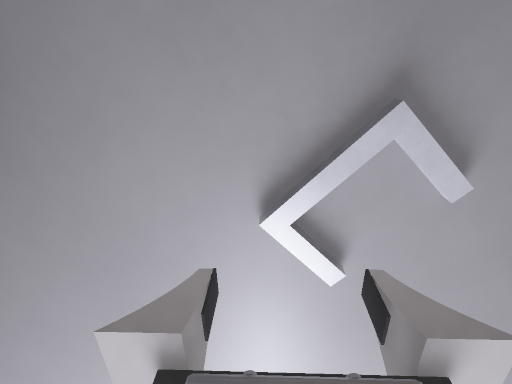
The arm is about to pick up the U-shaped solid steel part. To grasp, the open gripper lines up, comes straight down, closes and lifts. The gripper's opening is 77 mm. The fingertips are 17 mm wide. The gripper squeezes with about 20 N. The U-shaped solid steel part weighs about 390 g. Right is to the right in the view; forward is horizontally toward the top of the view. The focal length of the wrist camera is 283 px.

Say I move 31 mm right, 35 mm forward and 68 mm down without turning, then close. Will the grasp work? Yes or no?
Yes

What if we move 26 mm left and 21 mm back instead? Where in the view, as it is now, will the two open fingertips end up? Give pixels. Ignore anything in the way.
(174, 307) and (309, 309)

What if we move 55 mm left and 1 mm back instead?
(117, 278) and (257, 279)

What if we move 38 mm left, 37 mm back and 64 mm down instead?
(187, 259) and (283, 260)

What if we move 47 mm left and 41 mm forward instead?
(116, 211) and (275, 211)

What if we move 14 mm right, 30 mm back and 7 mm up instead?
(243, 330) and (383, 333)

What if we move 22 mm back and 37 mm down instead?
(228, 267) and (341, 268)

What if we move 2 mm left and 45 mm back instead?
(218, 338) and (347, 340)
